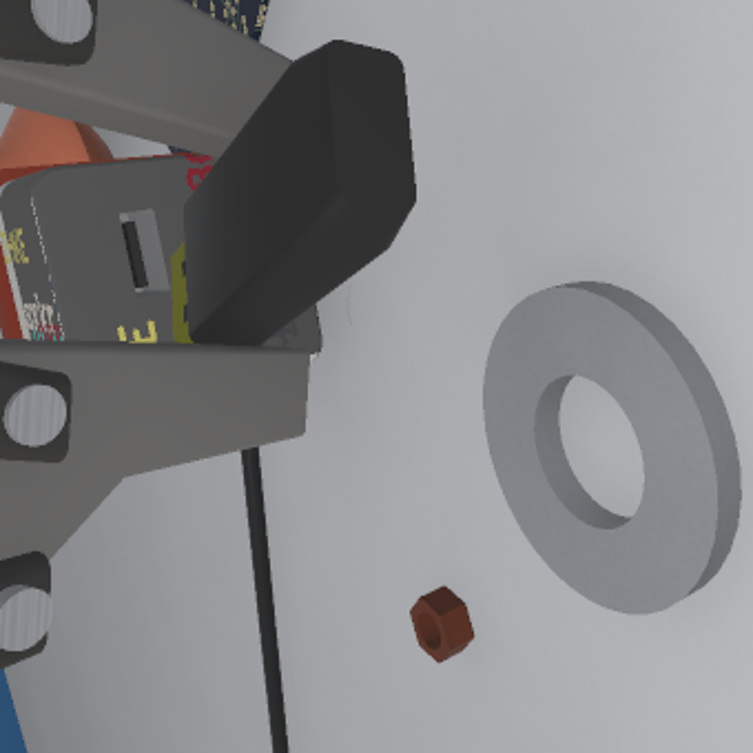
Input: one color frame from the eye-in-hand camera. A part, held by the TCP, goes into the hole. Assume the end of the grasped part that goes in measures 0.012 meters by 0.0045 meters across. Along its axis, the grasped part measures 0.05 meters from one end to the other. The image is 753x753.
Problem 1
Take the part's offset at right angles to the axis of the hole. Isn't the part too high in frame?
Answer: No
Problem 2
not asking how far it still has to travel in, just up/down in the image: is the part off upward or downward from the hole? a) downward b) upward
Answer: a
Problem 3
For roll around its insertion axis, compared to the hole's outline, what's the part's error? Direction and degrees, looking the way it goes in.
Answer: Clockwise 15°
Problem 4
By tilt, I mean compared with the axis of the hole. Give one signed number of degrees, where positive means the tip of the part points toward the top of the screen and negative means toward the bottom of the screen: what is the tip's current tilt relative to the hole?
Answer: -18
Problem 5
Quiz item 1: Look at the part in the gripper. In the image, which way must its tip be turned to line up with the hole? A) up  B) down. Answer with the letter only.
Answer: A
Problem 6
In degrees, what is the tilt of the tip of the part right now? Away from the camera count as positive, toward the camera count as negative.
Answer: +3°
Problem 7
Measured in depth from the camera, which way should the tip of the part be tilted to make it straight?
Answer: Toward the camera
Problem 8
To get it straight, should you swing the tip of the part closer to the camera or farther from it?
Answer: closer
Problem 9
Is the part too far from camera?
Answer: No
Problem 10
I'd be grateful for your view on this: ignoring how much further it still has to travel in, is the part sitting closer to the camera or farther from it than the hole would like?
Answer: closer
